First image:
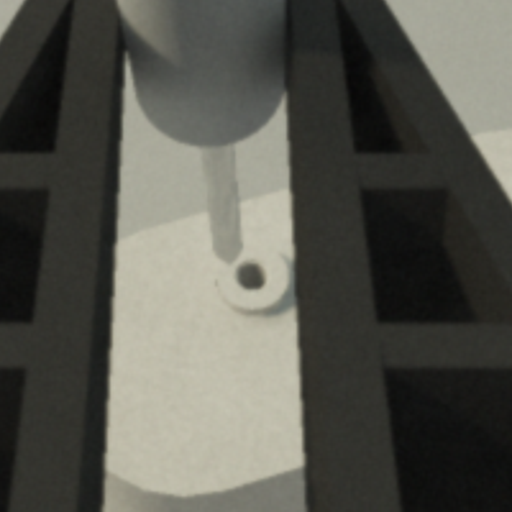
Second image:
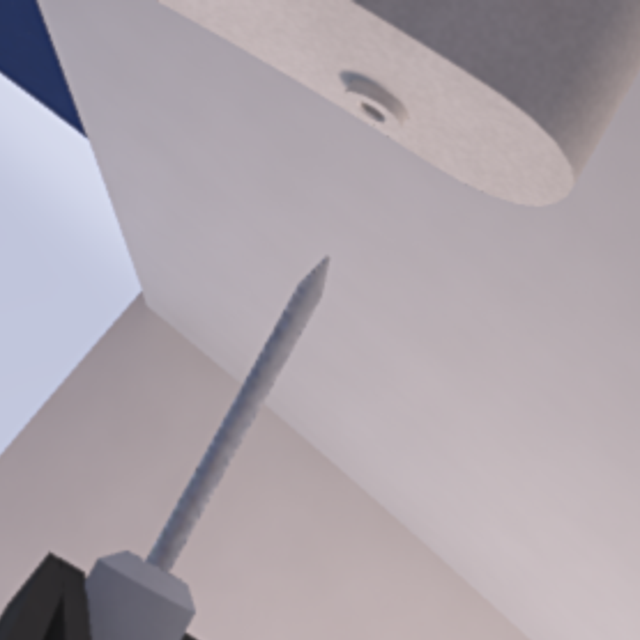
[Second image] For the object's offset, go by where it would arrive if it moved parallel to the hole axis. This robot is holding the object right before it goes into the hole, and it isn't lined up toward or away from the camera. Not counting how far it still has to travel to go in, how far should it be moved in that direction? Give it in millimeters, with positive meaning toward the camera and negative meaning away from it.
-5.2 mm

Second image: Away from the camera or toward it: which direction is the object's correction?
Away from the camera.

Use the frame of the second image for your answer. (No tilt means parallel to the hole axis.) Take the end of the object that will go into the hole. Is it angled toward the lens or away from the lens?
Away from the lens

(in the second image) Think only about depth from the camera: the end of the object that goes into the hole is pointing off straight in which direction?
Away from the camera

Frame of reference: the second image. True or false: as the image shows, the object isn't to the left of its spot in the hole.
True

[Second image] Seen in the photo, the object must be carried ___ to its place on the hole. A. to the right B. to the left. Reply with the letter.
B

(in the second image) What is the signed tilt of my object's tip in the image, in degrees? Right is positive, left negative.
-2.9°

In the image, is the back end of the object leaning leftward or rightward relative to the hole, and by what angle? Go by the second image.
Rightward, 2.9°

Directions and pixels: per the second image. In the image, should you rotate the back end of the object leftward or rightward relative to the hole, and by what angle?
Leftward, 2.9°
